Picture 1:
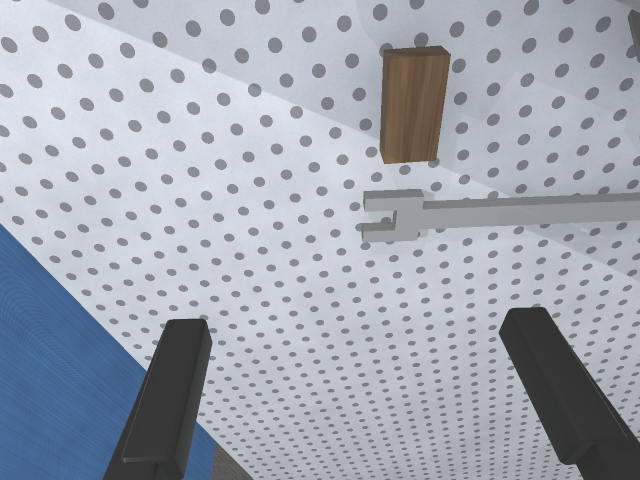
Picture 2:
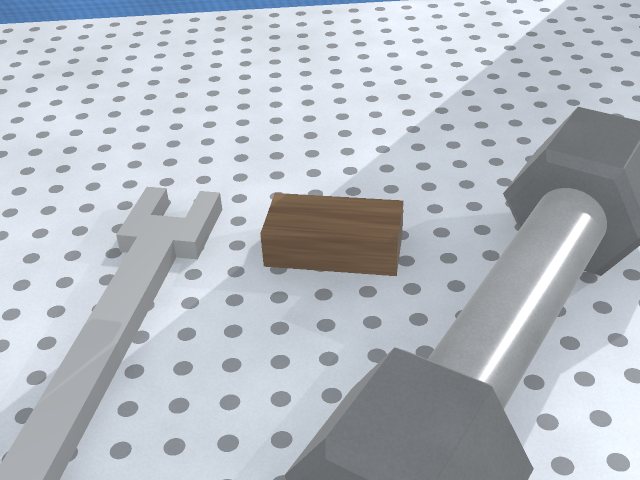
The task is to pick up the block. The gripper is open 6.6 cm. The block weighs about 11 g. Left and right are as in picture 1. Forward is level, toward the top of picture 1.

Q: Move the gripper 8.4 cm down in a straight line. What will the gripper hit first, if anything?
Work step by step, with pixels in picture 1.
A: Path of the gripper's tip: (357, 325) to (333, 154)
Height above the table: 13.1 cm to 4.7 cm
Nothing is in the way.
Answer: Nothing
